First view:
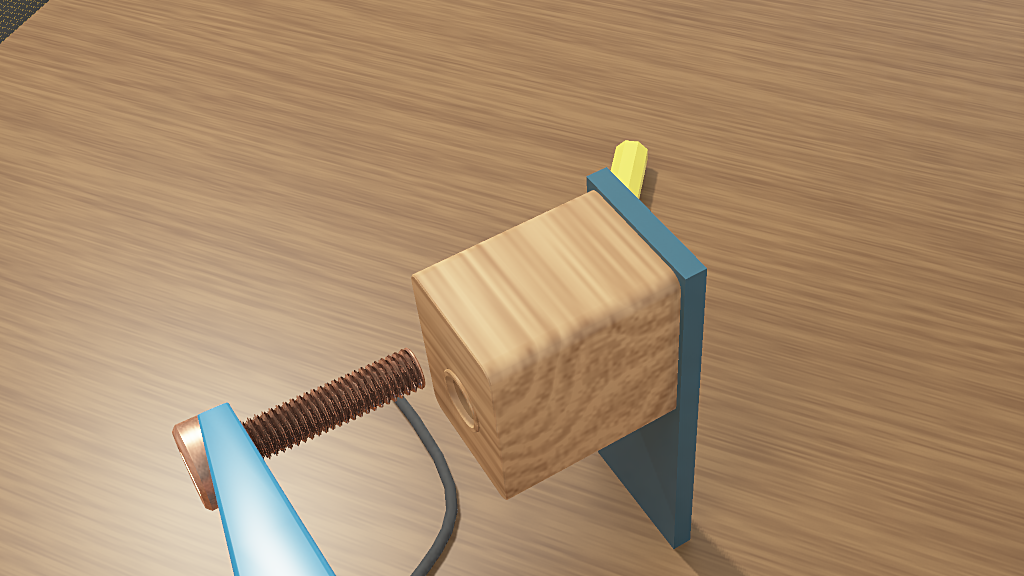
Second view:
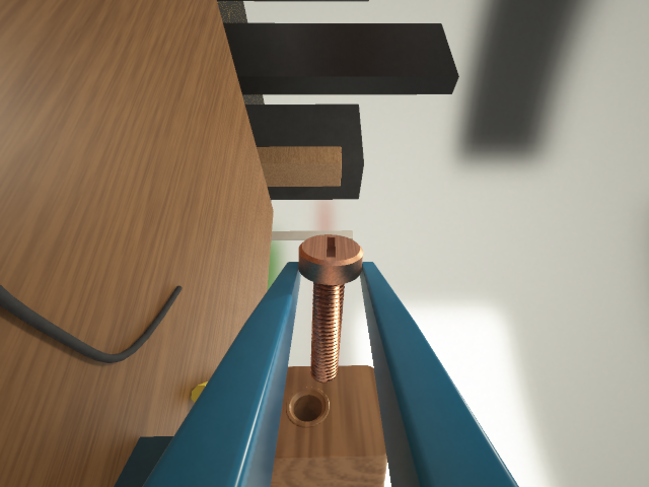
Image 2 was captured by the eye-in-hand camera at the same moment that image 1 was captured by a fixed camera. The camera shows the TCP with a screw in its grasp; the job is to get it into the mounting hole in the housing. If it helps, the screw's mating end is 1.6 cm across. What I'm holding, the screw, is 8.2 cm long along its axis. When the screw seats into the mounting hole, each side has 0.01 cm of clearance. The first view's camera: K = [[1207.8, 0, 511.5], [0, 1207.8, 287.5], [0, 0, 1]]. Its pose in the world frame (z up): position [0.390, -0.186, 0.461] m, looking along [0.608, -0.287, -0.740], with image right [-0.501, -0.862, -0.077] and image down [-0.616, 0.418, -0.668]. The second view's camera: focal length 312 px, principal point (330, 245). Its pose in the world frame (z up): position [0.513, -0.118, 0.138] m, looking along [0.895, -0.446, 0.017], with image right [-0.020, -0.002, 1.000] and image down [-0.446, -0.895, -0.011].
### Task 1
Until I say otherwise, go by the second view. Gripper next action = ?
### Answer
Swing the screw's back end 3° left, pivoting on its leading end. Move the screw 9.8 mm left and 14.4 mm to the near side. Then push it straight in.
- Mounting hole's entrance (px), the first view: (459, 401)
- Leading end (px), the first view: (415, 367)
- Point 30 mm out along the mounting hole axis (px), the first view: (382, 441)
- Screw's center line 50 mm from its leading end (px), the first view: (281, 428)
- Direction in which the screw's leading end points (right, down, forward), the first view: [0.87, -0.38, 0.32]
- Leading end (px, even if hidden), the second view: (323, 372)
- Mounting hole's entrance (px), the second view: (307, 405)
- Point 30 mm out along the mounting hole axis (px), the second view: (305, 366)
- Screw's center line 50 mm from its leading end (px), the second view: (327, 302)
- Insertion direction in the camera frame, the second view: [0.00, 0.89, 0.45]
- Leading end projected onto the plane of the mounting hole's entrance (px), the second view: (324, 382)
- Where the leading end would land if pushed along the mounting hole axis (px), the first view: (436, 357)

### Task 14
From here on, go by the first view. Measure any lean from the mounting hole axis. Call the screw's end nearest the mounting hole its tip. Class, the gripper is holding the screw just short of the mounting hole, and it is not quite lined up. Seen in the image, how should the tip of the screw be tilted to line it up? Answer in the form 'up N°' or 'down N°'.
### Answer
up 2°

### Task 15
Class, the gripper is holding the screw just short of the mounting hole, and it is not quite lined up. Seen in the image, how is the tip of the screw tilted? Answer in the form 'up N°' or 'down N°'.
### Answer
down 2°
